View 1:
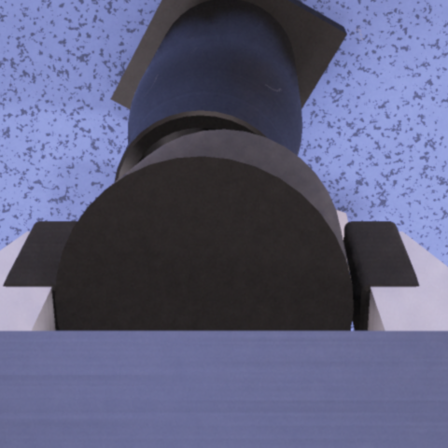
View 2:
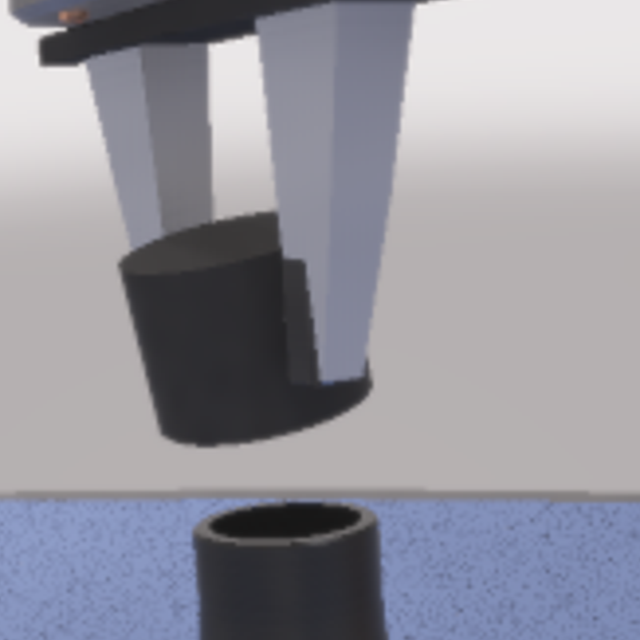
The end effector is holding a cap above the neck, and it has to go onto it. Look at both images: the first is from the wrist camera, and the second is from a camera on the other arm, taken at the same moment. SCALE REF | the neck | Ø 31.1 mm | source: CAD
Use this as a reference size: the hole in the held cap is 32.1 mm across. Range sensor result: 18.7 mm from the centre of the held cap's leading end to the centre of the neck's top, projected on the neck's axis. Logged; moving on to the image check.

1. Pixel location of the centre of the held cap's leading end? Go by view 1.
(223, 246)

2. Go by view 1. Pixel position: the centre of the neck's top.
(202, 198)

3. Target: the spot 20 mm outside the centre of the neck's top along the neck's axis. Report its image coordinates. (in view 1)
(193, 247)

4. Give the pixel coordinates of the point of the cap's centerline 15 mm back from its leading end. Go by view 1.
(213, 273)

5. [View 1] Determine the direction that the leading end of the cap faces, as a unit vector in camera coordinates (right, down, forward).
[0.07, -0.19, 0.98]

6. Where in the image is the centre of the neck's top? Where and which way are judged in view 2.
(285, 520)

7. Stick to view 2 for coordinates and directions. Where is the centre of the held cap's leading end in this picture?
(265, 406)

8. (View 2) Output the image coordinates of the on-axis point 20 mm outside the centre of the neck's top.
(277, 402)

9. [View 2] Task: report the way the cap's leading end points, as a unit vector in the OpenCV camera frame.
[0.21, 0.85, 0.48]

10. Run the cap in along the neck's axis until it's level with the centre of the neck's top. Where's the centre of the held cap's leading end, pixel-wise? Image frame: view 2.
(273, 515)

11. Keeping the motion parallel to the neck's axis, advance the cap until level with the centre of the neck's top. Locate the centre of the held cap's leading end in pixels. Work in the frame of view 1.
(228, 200)

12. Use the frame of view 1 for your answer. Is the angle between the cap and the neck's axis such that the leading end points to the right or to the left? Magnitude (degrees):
4° right

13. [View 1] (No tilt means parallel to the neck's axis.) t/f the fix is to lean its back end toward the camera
false

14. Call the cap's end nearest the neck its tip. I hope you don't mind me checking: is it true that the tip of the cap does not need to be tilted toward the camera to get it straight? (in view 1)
No

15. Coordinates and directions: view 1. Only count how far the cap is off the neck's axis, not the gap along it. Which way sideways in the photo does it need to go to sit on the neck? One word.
left

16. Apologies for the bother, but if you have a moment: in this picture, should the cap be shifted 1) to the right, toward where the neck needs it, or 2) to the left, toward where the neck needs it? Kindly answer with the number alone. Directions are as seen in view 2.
1

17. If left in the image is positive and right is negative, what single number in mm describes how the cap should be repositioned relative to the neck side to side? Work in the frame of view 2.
-1.9 mm

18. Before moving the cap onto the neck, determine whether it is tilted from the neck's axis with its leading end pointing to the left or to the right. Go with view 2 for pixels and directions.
Right

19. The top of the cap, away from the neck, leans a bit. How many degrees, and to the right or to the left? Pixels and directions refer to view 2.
8° to the left
